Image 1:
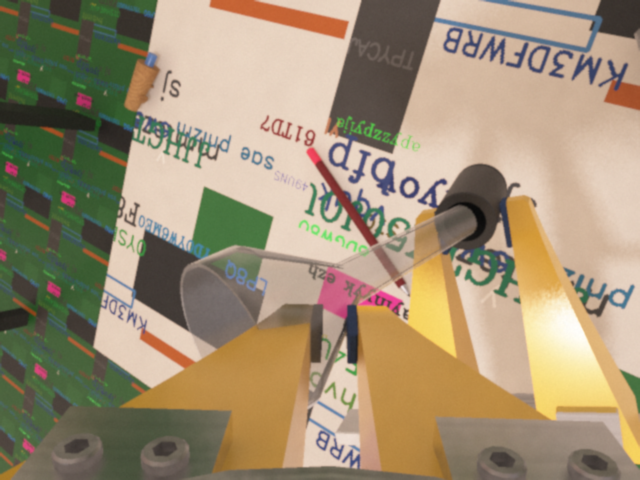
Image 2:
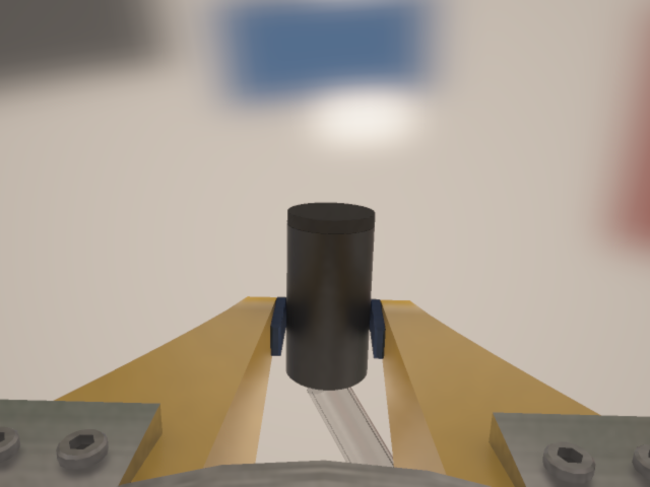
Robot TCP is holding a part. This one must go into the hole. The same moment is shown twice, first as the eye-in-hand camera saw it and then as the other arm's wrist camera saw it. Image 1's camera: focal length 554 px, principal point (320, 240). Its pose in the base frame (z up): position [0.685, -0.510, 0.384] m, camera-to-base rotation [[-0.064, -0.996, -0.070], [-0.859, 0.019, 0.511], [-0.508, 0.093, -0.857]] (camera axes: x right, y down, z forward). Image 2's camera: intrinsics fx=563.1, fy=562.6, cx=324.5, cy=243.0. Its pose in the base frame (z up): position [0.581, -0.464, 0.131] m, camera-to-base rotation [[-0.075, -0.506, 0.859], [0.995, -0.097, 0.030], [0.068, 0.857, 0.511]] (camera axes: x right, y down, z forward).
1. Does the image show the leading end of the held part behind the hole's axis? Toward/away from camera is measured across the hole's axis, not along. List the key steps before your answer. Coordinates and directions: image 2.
Image 2: tip at (324, 381), hole at (326, 370)
Image 1: tip at (463, 220), hole at (464, 221)
Let g be the gap along the axis, d the offset away from image 2's camera, and s the offset to the right in image 2
s ≈ -0.4 mm
In image 2 it looks 2.4 mm out along the axis: 0.88 g - 0.47 d = 2.4
In image 1 it looks -0.2 mm out along the axis: 0.35 g - 0.78 d + 0.52 s = -0.2
Solving: g = 3.6 mm, d = 1.6 mm
Answer: Yes
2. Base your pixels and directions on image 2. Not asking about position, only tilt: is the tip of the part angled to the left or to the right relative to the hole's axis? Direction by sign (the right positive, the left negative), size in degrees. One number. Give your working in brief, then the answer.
Tip at (324, 381)
20 mm back along its center line: (363, 448)
If it were straight, that would be at (322, 456)
The difference has a component of 40.6 px to the right
At about 4.2 px/mm, that's 40.6 / 4.2 = 9.7 mm
Its back end leans asin(9.7 / 20) = 29° that way, so its tip points to the left
Answer: -29
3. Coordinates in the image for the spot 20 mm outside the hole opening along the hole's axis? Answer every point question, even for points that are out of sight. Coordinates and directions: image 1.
(453, 245)
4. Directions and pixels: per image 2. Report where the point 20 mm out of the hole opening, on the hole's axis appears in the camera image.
(324, 447)
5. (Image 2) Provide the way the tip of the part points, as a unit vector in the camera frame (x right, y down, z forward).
[-0.46, -0.86, -0.23]
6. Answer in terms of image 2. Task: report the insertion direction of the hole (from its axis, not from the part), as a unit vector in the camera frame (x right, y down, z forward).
[0.03, -0.96, -0.26]
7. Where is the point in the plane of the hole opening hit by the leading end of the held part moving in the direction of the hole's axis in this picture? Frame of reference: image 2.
(324, 367)
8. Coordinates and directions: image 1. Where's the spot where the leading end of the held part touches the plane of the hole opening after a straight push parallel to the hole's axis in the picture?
(465, 216)
